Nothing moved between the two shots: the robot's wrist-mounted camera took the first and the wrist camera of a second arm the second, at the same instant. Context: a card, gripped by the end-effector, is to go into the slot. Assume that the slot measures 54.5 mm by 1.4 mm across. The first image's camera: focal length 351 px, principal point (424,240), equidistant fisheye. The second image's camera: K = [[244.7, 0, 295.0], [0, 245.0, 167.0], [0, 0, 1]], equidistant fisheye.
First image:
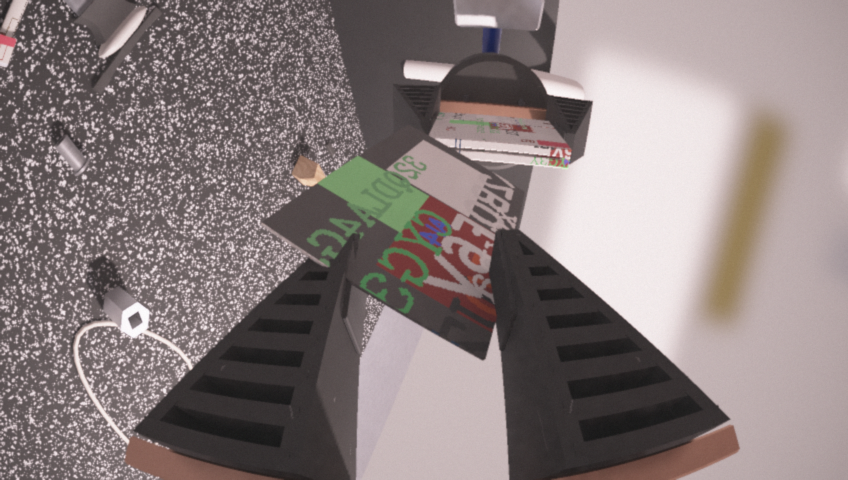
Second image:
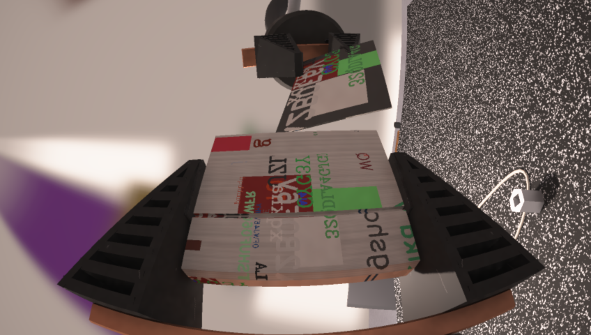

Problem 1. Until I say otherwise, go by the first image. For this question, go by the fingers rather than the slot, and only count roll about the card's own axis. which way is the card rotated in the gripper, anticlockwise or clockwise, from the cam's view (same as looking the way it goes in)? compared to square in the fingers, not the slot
clockwise
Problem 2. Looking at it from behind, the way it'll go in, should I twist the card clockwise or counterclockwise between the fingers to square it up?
counterclockwise
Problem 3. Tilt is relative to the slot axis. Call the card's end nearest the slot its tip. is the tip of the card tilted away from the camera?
yes
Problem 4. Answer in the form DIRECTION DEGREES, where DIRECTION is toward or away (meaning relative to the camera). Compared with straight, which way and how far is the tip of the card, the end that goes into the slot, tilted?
away 2
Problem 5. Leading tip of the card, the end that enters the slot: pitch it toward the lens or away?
Toward the lens
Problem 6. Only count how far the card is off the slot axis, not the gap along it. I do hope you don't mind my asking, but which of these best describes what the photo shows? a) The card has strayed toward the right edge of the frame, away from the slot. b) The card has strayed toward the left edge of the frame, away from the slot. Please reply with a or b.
b
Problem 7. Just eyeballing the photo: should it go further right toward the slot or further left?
It should go further right.
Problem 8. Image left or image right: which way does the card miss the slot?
Image left
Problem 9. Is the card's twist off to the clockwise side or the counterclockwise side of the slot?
clockwise
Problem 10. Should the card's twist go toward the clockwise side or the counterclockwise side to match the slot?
counterclockwise
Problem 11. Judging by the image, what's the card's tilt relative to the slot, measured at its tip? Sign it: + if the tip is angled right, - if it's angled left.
11°
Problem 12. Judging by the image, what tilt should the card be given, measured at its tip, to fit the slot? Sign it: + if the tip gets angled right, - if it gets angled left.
-11°
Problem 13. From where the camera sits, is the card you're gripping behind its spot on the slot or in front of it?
In front
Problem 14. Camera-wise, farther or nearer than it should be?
Nearer
